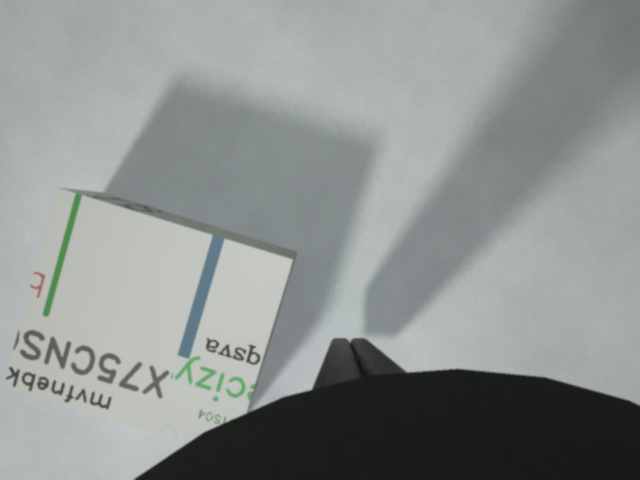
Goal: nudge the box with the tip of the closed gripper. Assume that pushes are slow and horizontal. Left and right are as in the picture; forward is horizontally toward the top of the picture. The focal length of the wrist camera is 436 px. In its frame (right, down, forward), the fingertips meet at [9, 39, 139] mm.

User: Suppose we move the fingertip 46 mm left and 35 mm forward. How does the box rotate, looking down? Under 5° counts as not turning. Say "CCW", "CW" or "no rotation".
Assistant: CCW

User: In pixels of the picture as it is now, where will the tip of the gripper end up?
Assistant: [203, 255]

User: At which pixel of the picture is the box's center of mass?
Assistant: [163, 313]

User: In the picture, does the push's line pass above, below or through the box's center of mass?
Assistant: Above it

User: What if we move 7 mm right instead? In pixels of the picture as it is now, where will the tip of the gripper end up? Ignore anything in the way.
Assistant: [370, 363]
